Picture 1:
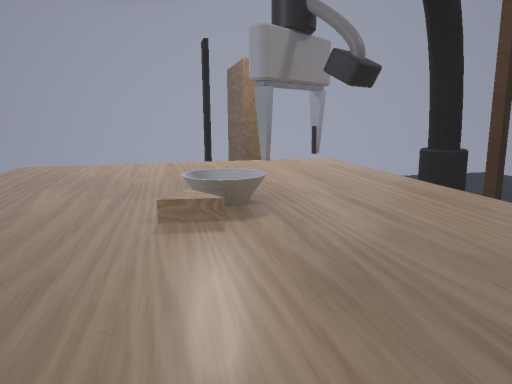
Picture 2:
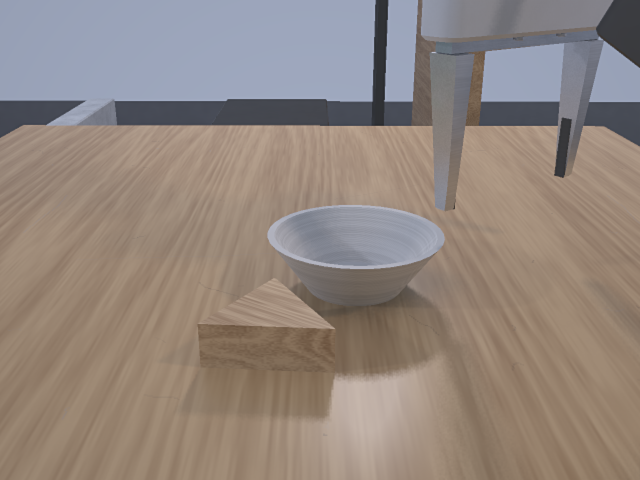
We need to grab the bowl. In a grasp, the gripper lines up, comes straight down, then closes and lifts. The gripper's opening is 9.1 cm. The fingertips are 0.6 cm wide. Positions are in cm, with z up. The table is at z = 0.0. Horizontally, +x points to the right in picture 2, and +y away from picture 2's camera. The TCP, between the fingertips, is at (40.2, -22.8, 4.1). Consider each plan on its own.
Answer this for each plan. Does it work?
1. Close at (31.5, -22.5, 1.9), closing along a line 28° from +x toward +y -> No
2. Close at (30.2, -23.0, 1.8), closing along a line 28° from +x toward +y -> No
